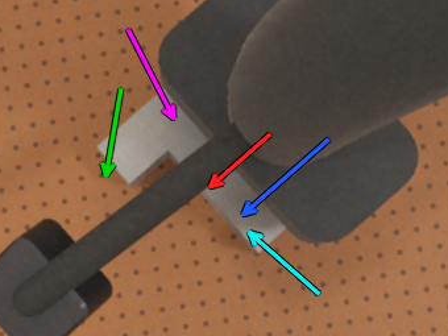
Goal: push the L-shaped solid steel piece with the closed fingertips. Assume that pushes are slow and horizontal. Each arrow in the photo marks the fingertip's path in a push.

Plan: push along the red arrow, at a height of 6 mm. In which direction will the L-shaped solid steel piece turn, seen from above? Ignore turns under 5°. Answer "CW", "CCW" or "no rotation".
CW
